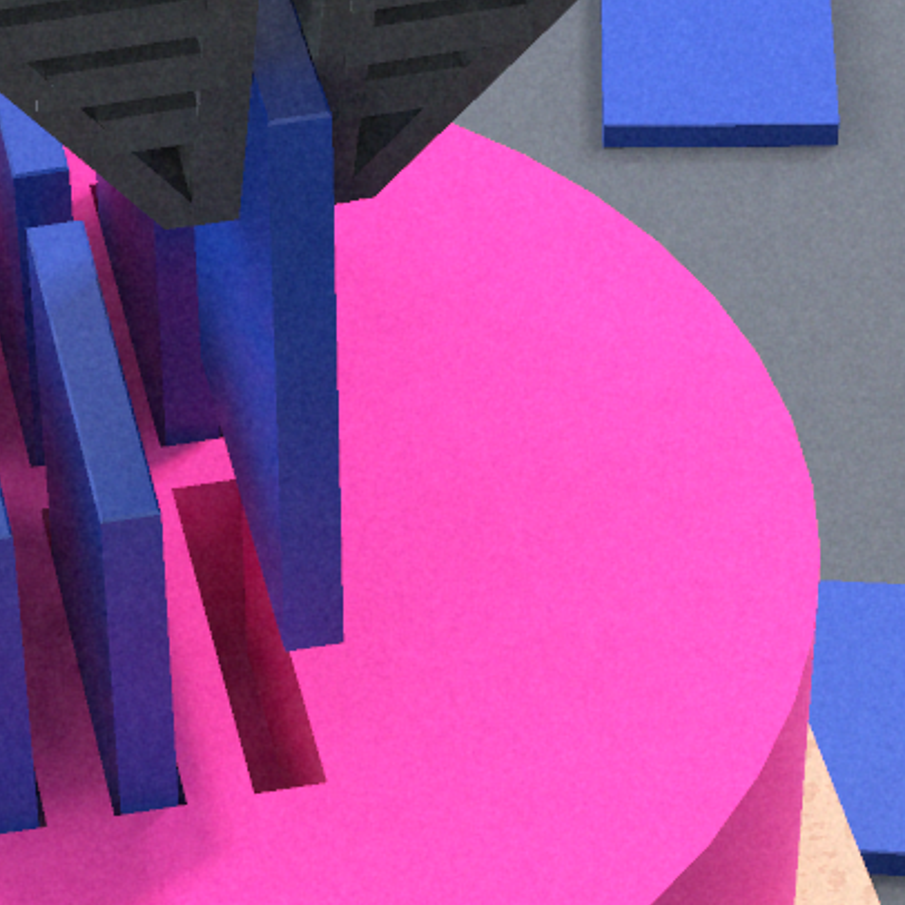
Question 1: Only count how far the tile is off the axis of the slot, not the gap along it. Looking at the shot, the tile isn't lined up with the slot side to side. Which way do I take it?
Left
